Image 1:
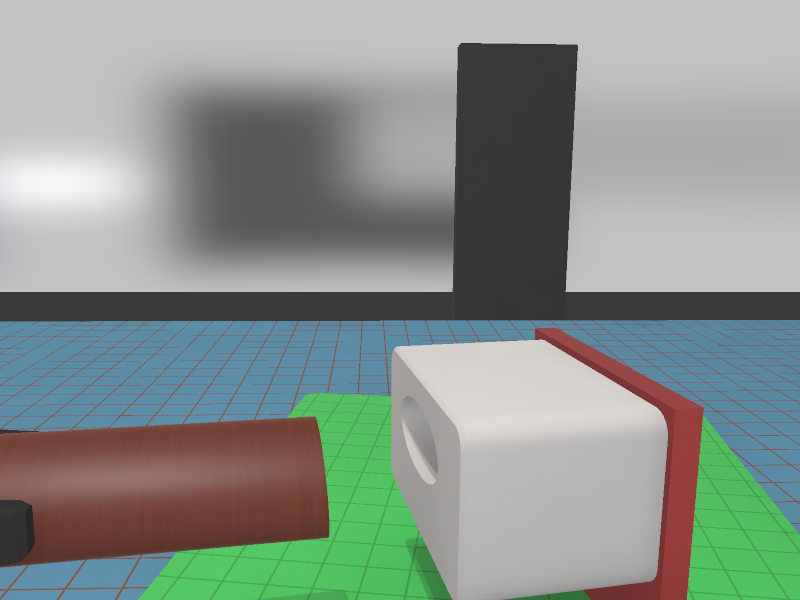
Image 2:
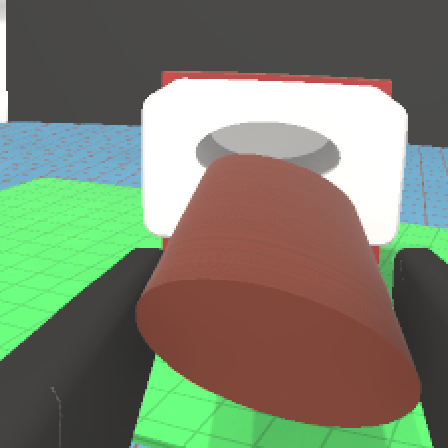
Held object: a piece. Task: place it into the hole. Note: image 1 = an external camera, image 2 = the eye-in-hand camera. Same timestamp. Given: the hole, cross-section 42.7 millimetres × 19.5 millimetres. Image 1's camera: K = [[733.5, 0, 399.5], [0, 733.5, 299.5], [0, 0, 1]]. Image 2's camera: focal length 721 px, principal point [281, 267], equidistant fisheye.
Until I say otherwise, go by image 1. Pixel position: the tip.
[320, 472]
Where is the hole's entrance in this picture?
[417, 437]
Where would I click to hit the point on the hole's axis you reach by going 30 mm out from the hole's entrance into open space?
[308, 445]
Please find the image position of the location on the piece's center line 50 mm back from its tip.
[119, 487]
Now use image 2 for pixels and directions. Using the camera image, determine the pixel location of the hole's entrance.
[268, 154]
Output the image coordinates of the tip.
[282, 196]
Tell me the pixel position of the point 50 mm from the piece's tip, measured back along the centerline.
[282, 255]
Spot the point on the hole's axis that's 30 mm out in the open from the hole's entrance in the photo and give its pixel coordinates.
[265, 175]
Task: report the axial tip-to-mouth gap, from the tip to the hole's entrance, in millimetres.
27 mm
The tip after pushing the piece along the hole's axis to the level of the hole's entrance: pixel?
[282, 174]
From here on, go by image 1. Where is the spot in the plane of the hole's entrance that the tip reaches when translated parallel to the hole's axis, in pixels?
[421, 464]
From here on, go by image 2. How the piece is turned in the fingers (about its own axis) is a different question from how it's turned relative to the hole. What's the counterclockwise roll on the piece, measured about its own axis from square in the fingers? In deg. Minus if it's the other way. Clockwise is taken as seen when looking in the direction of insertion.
-21
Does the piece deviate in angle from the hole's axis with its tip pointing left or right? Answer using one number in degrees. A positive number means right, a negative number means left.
0
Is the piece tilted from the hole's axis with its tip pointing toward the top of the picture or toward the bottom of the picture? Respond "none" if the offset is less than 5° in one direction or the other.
none
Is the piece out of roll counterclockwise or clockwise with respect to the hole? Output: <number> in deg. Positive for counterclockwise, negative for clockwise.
-18
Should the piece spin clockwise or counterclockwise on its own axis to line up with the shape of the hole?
counterclockwise
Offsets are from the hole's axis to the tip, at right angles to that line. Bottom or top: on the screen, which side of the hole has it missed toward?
bottom
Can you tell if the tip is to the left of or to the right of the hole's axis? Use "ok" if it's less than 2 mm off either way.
right
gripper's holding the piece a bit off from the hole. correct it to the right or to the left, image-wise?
to the left
